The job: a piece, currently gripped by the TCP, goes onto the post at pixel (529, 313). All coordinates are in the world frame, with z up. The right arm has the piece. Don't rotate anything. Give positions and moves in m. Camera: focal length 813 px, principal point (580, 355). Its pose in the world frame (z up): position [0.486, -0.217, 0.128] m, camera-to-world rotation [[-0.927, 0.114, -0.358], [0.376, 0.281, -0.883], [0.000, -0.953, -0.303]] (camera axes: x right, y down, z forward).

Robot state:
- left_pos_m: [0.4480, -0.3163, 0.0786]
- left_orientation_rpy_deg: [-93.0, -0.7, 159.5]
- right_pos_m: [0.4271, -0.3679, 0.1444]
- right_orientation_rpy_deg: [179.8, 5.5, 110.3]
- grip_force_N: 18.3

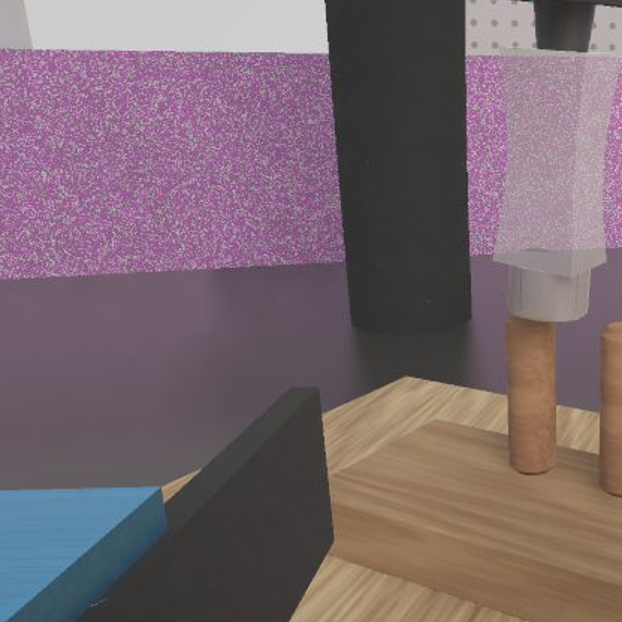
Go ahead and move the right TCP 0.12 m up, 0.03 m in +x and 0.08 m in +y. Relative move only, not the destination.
[0.0300, 0.0800, 0.1200]
